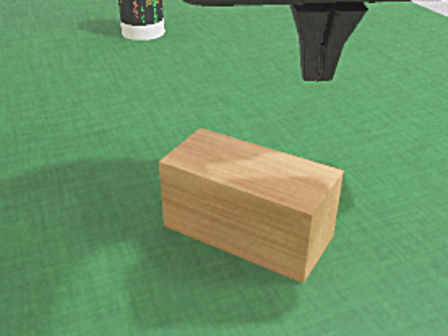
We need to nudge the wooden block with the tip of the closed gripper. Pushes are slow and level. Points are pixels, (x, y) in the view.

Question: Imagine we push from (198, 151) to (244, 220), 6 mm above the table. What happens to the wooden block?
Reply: It slides, and turns counterclockwise by about 30° (seen from above).
